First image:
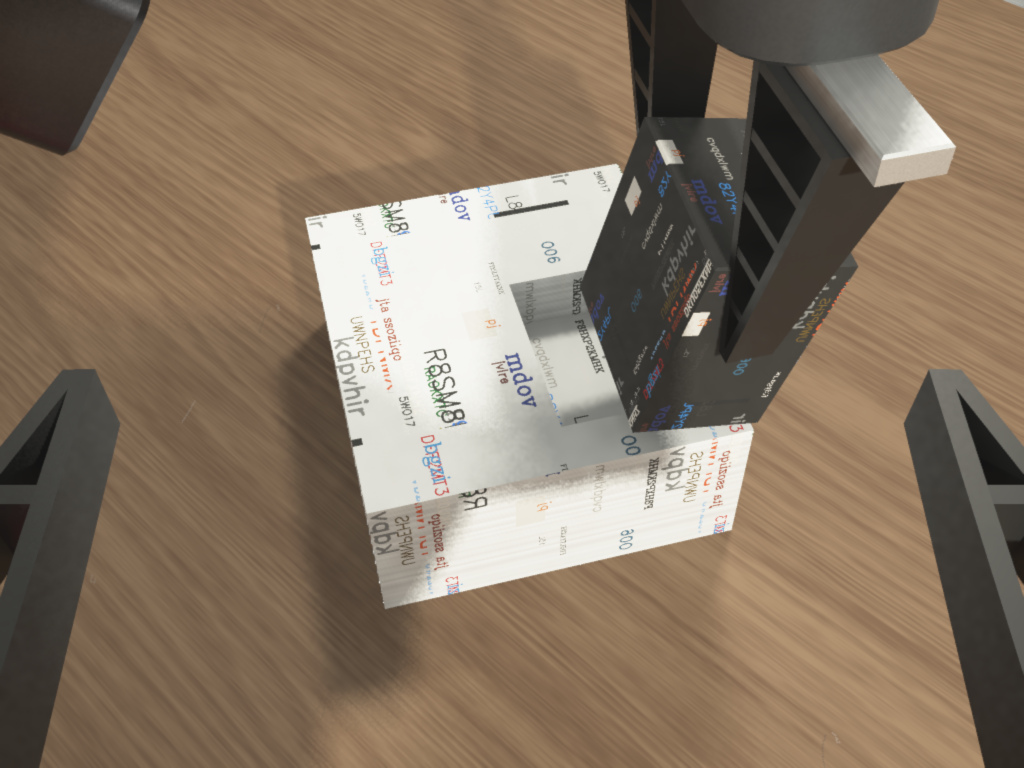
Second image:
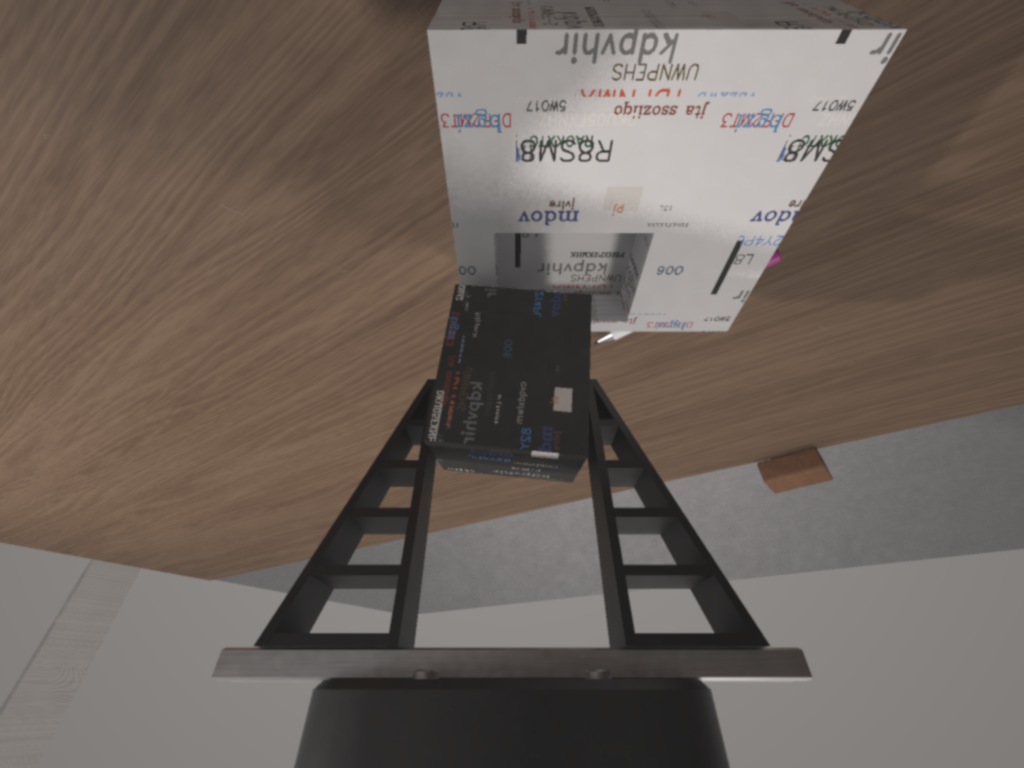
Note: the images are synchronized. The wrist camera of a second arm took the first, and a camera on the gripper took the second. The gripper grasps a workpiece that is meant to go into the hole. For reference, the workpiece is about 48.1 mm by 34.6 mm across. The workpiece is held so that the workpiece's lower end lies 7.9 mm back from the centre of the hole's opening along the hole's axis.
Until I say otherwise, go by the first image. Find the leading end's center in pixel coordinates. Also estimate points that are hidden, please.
(665, 354)
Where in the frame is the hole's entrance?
(606, 337)
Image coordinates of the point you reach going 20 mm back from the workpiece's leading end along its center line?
(690, 303)
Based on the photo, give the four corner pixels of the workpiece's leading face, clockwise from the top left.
(581, 289), (693, 285), (754, 422), (633, 432)
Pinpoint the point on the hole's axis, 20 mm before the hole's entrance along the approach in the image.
(609, 284)
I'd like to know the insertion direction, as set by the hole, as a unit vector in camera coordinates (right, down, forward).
[0.02, 0.66, 0.75]
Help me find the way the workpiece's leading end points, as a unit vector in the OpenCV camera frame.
[-0.21, 0.61, 0.76]
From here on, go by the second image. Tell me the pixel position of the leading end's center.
(522, 316)
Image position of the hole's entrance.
(567, 282)
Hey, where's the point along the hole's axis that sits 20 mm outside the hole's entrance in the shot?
(572, 318)
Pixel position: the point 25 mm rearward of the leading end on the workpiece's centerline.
(516, 373)
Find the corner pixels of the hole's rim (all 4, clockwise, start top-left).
(493, 233), (654, 232), (626, 321), (497, 321)
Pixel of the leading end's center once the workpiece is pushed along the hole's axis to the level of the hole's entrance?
(522, 303)
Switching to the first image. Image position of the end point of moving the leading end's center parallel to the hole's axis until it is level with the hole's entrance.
(663, 374)
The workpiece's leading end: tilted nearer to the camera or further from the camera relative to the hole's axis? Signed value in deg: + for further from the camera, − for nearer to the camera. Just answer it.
1
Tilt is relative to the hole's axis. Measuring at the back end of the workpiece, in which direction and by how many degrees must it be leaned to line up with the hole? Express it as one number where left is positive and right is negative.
+13°
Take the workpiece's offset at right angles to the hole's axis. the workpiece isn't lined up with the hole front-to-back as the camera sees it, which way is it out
forward, toward the camera
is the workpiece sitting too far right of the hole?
yes
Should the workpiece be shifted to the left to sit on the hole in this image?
Yes
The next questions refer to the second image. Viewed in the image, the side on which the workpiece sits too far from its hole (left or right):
Left
